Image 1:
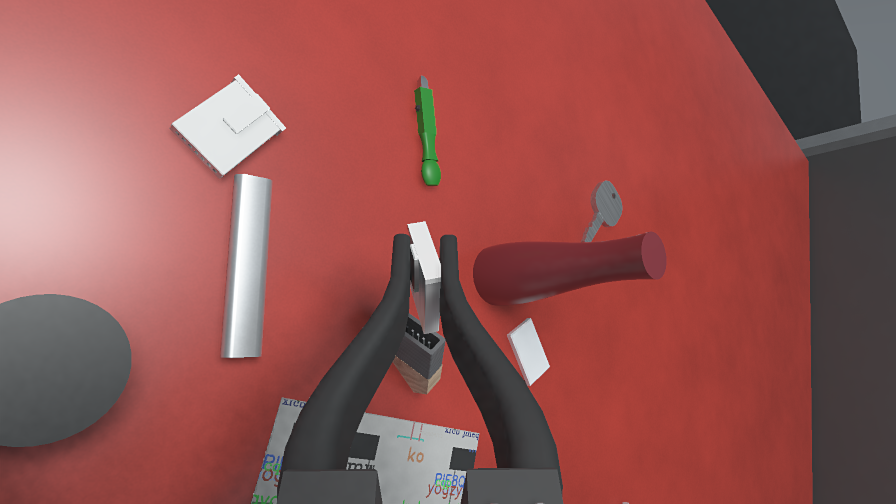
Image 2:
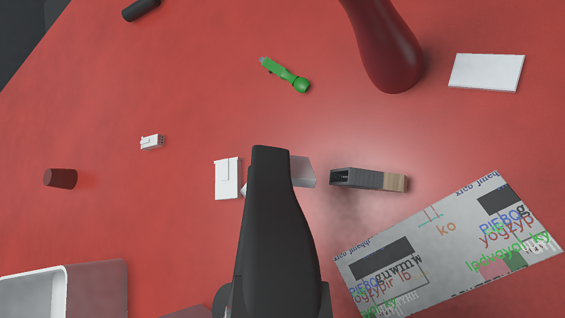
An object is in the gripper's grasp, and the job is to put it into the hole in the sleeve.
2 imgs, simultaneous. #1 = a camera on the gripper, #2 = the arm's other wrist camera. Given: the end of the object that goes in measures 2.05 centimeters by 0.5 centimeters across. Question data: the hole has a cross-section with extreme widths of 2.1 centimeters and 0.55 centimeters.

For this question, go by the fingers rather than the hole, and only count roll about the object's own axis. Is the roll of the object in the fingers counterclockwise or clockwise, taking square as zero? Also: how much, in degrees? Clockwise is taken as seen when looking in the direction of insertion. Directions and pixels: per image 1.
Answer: 15 degrees counterclockwise
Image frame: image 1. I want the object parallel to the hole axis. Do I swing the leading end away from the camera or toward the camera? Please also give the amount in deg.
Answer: 0 degrees
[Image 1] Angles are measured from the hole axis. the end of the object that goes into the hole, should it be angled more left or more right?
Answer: left
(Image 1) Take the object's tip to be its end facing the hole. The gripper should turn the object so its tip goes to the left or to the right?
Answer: So the tip goes to the left.
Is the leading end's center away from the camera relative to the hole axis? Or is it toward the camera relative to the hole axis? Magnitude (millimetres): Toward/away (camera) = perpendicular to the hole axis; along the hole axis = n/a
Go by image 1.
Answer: 2.2 mm toward
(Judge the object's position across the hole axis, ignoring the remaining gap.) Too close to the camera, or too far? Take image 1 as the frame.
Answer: Too close.
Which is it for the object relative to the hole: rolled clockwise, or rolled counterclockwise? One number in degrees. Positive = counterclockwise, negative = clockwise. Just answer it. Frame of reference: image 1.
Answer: -37
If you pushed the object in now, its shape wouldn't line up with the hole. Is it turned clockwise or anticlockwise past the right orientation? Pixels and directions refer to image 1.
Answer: It's turned clockwise past it.
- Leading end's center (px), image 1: (423, 307)
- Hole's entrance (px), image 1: (412, 328)
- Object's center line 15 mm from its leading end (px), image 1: (424, 278)
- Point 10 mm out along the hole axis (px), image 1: (413, 312)
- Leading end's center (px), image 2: (311, 172)
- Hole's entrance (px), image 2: (338, 176)
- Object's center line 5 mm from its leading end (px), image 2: (301, 170)
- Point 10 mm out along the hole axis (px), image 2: (320, 174)
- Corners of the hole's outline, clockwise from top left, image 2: (331, 172), (348, 170), (347, 181), (330, 182)
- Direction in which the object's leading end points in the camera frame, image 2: [0.97, 0.11, 0.20]
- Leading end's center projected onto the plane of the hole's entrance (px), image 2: (342, 176)
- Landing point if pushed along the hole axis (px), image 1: (421, 334)
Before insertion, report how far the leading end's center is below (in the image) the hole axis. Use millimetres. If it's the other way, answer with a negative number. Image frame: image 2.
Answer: -0.4
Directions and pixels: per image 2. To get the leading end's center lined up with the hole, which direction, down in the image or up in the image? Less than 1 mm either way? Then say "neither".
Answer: neither
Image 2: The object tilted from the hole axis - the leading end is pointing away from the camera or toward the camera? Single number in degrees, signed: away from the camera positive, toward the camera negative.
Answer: -1
